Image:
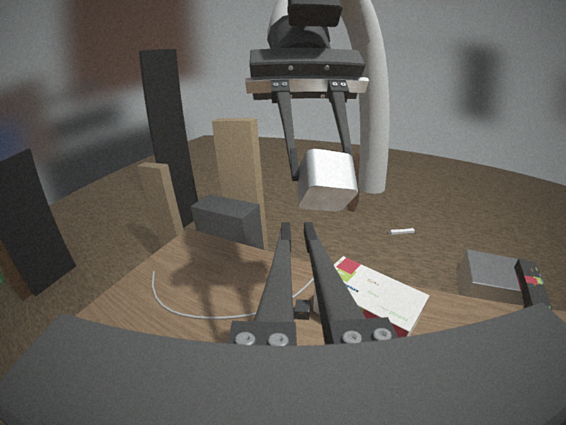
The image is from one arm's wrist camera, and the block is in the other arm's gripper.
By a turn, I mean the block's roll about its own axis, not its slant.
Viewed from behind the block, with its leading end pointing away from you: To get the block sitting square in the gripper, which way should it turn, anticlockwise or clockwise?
clockwise

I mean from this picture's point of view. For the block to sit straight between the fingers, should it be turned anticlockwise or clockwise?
anticlockwise
